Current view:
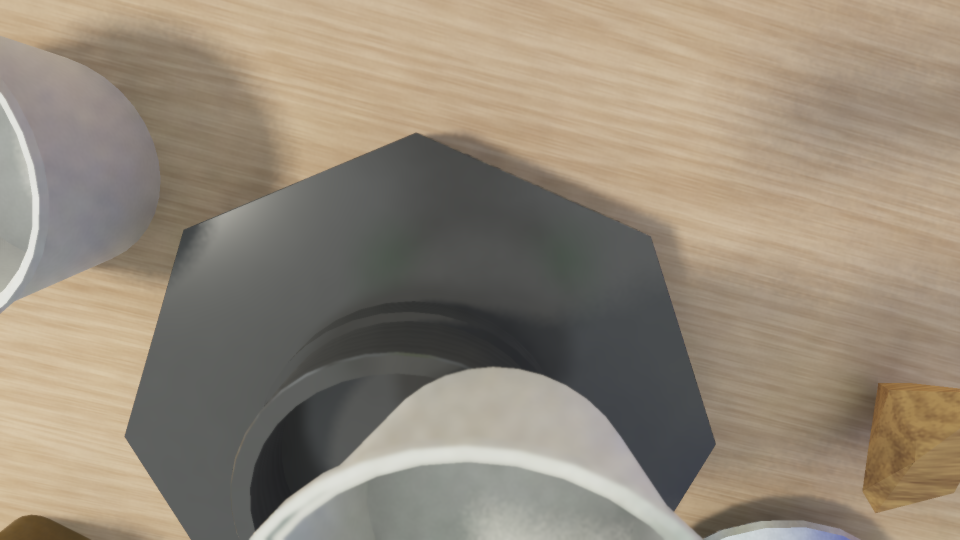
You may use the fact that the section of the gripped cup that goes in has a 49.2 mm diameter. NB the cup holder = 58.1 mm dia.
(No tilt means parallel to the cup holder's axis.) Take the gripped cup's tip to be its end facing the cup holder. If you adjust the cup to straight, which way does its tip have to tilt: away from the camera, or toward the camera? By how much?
Toward the camera, 7 degrees

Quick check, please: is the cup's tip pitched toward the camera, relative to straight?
No

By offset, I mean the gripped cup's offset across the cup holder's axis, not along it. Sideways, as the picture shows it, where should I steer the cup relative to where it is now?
Further left

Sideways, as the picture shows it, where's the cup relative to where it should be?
Too far right

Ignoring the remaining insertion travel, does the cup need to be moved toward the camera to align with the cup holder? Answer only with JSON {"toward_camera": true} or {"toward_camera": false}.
{"toward_camera": false}

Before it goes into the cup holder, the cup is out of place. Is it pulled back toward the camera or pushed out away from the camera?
Pulled back

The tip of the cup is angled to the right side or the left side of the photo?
It is angled to the right side.
